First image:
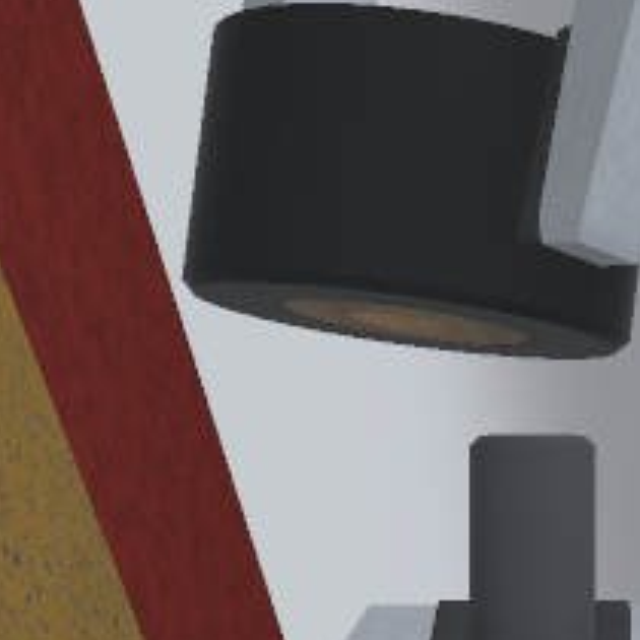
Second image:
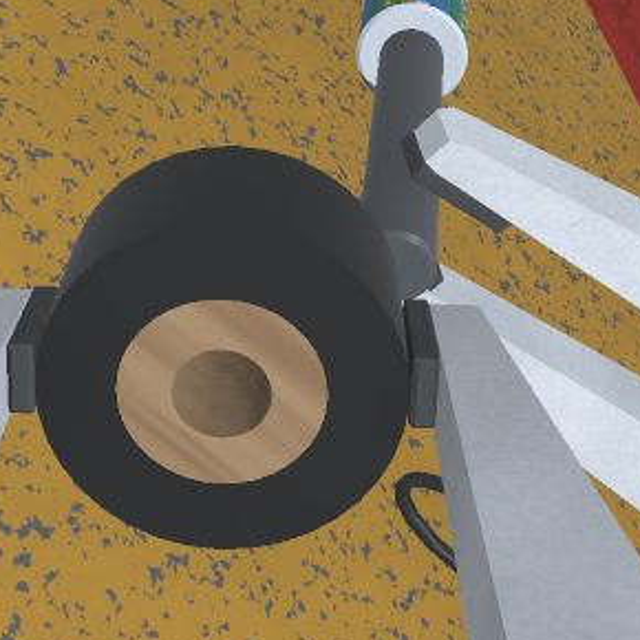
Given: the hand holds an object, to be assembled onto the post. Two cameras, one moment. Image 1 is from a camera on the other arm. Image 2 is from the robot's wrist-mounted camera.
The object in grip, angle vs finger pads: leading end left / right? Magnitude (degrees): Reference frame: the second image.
0 degrees
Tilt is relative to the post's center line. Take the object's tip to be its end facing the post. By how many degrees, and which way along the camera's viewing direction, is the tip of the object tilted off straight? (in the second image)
6° away from the camera
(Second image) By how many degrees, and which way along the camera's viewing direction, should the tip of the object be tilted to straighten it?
6° toward the camera
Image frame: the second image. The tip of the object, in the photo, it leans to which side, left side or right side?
left
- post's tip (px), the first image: (532, 437)
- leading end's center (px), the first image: (406, 323)
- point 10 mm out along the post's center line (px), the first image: (532, 294)
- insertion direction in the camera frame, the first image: [0.00, 1.00, 0.02]
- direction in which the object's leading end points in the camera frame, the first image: [-0.13, 0.99, 0.01]
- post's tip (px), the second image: (395, 269)
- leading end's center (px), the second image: (232, 299)
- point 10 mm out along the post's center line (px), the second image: (391, 320)
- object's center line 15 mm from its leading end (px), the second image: (224, 370)
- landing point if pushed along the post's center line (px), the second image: (244, 252)
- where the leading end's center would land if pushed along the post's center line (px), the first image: (407, 447)
